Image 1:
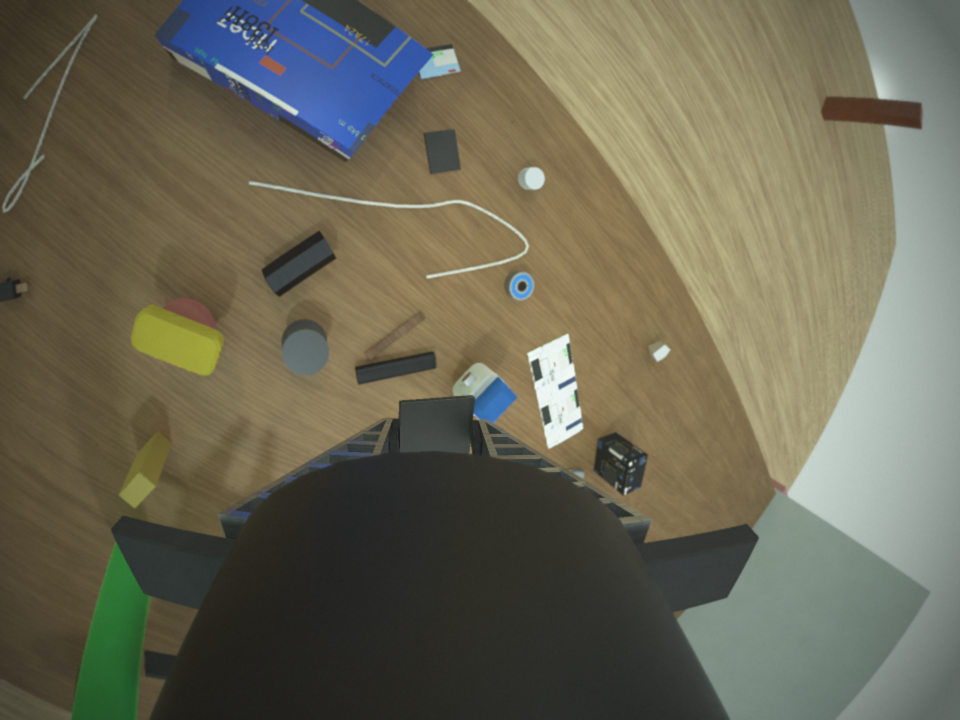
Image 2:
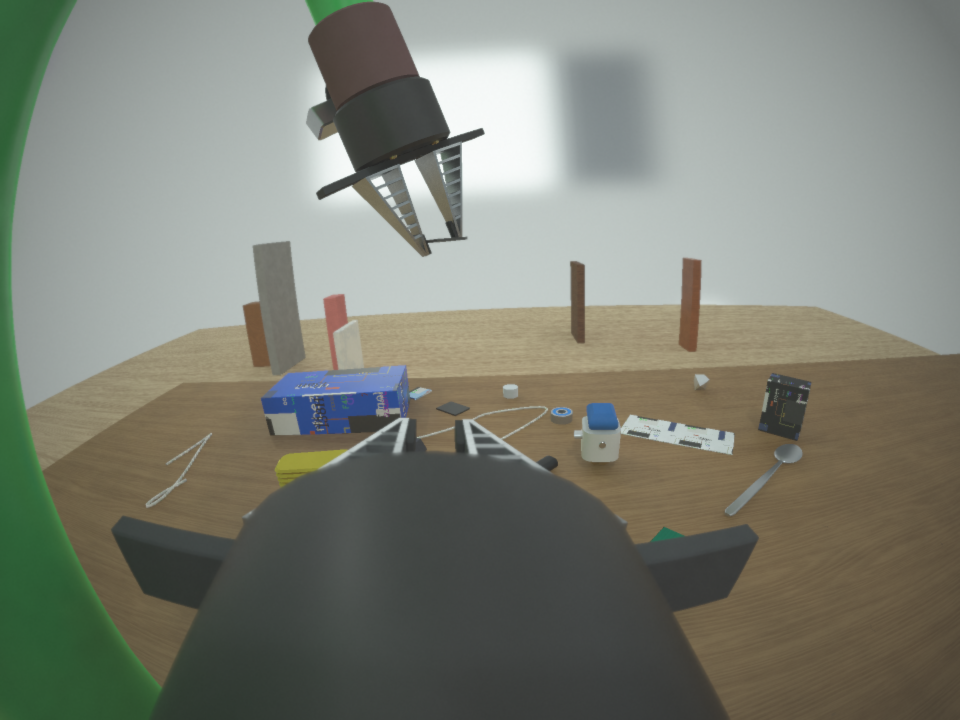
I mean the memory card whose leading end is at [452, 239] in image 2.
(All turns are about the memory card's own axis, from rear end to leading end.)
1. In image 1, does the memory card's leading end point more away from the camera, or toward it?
away
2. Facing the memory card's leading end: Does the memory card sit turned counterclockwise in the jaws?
no
